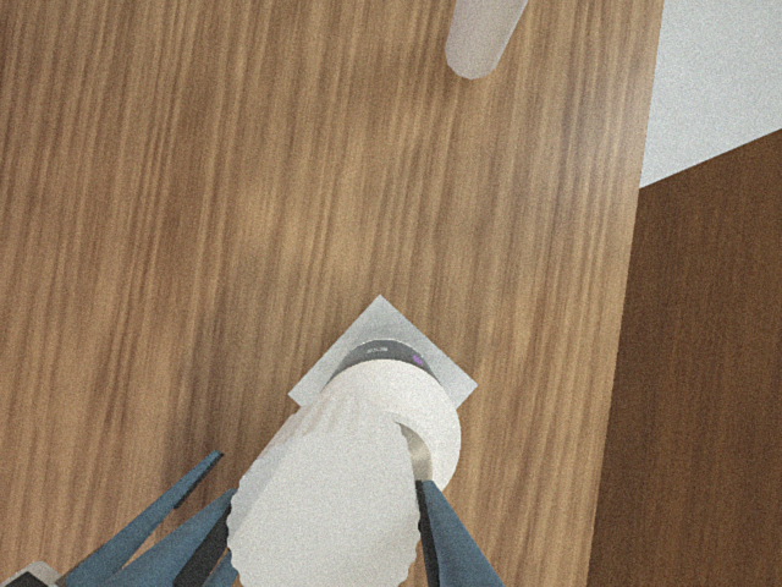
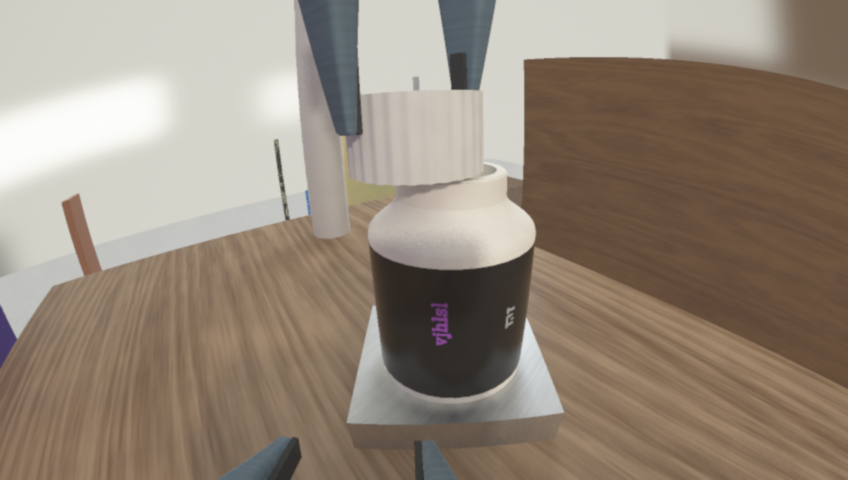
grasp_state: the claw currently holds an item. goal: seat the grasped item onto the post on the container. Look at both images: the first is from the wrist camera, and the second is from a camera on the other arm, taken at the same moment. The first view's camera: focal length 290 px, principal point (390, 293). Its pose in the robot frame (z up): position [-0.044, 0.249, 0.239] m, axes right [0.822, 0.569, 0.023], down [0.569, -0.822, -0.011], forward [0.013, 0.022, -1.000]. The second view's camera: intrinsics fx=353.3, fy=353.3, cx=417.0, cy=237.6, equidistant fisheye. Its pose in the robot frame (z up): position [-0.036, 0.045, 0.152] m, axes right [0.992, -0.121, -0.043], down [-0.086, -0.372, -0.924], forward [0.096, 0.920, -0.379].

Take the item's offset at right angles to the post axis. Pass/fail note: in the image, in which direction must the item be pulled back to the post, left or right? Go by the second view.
Right
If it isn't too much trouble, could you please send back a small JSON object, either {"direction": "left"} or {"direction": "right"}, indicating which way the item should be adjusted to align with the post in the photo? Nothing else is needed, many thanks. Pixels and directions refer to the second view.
{"direction": "right"}
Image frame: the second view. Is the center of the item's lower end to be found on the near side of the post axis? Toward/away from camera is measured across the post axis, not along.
yes
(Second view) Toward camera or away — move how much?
9 mm away from the camera.
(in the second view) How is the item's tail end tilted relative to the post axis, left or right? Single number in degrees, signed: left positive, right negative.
0
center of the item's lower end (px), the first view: (340, 464)
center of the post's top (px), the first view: (383, 470)
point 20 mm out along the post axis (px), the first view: (382, 506)
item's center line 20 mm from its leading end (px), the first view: (331, 500)
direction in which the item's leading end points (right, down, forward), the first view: [-0.02, 0.01, 1.00]
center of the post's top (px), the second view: (450, 169)
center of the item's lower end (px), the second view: (416, 169)
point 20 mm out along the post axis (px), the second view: (449, 123)
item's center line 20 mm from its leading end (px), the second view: (413, 120)
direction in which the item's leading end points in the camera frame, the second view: [0.04, 0.92, 0.38]
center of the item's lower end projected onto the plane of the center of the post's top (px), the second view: (416, 174)
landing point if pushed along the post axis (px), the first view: (341, 461)
